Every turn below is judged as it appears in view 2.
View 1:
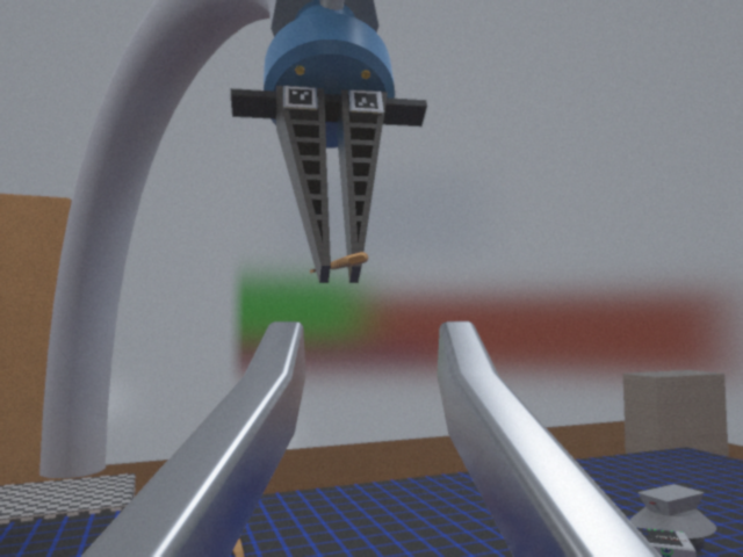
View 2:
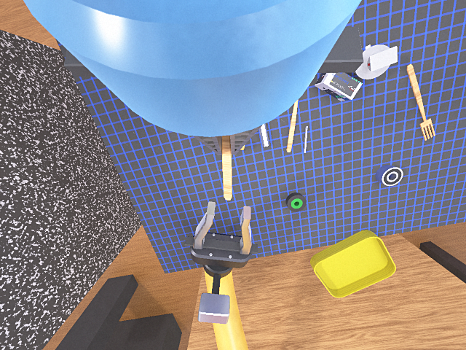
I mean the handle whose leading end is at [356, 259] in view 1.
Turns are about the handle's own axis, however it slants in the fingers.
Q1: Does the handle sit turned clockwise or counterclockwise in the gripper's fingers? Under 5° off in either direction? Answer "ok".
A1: clockwise
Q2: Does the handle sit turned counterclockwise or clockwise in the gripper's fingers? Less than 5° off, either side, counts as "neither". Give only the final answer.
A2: clockwise
